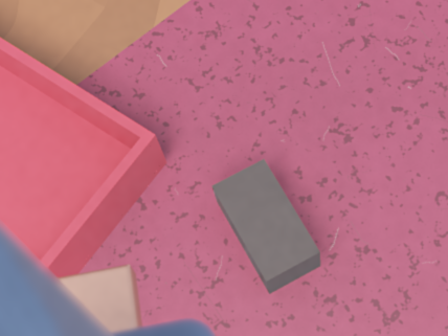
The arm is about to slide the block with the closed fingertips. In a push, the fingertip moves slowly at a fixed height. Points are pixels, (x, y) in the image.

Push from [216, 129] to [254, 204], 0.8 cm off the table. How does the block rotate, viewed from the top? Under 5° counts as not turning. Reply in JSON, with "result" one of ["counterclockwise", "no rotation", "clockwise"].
{"result": "no rotation"}
